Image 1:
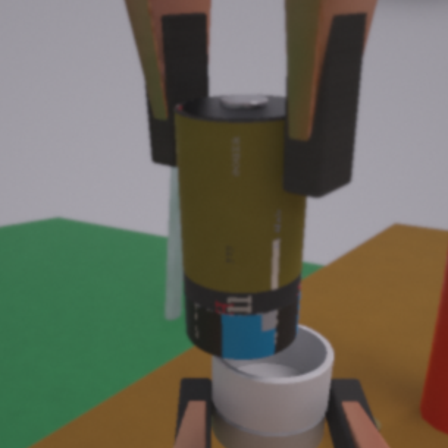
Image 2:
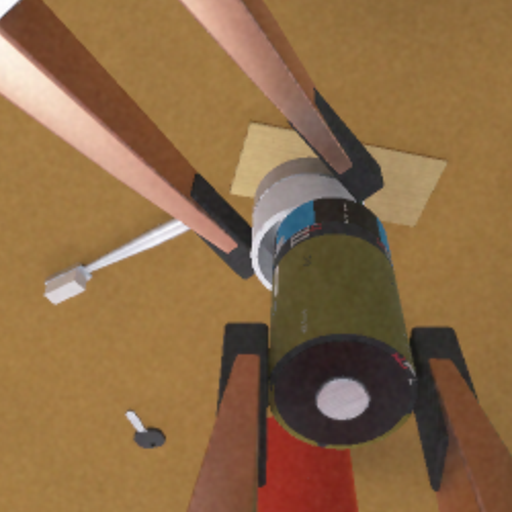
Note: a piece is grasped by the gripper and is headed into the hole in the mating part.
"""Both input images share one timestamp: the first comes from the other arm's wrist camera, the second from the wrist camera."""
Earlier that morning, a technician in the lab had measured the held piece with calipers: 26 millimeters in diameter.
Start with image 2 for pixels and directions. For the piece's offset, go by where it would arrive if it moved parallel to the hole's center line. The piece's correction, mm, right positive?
-4.6 mm
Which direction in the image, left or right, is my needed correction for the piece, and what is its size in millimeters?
Left, 4.6 mm
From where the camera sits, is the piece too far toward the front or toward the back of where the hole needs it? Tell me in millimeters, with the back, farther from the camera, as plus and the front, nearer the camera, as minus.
-7.7 mm
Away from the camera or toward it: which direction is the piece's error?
Toward the camera.
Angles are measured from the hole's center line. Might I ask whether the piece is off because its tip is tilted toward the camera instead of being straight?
No
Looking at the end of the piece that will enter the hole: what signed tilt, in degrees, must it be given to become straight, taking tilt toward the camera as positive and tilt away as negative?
4°
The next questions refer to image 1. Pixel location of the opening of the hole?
(272, 347)
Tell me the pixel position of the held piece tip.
(241, 328)
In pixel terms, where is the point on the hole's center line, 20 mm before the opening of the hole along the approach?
(277, 272)
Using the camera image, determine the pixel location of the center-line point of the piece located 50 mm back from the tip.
(243, 105)
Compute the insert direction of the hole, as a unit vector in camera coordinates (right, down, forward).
[-0.01, 0.90, 0.44]
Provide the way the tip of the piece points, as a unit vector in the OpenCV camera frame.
[0.02, 0.86, 0.50]
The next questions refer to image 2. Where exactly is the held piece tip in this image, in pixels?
(330, 246)
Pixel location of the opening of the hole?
(311, 256)
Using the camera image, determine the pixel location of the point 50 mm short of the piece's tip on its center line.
(342, 395)
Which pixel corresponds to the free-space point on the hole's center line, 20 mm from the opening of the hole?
(315, 309)
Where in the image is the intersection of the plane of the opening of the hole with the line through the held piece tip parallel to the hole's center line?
(328, 229)
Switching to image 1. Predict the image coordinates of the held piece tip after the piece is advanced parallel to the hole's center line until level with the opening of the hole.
(240, 355)
